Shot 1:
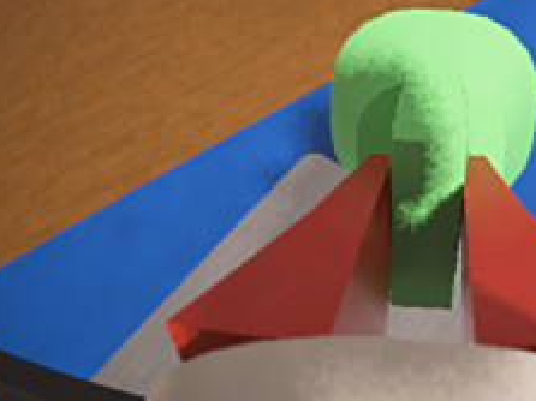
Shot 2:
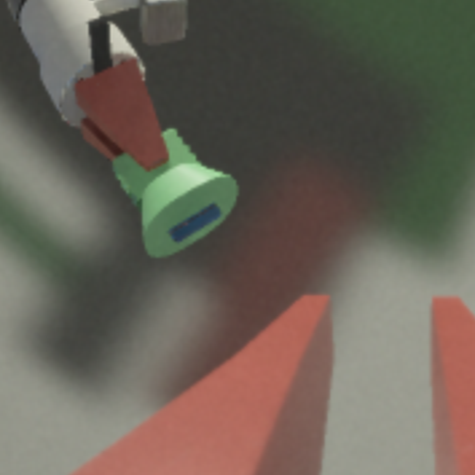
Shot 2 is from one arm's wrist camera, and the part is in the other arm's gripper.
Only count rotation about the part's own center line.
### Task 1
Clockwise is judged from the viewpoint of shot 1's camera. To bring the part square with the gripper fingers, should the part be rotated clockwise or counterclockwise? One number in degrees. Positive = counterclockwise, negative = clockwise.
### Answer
+4
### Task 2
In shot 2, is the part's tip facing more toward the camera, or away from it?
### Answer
Toward
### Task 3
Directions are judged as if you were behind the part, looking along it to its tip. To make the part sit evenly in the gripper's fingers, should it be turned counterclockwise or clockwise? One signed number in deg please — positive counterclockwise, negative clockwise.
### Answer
+4
